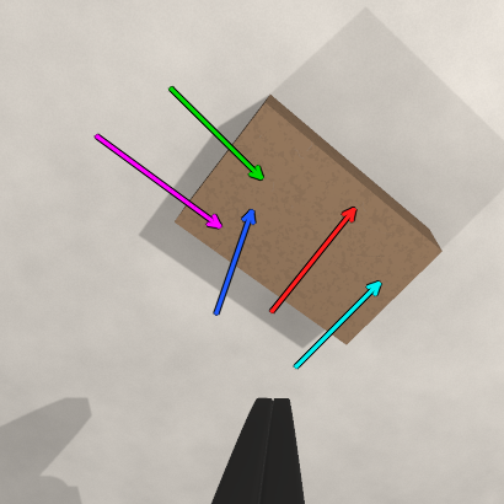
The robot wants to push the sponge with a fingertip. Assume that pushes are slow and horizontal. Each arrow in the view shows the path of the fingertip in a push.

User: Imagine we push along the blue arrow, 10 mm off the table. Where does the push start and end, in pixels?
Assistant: From [216, 313] to [251, 211]

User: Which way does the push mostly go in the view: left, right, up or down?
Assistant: up

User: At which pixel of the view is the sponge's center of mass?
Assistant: [310, 225]

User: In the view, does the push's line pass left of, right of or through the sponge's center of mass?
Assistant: Left of it

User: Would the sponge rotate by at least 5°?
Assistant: Yes.
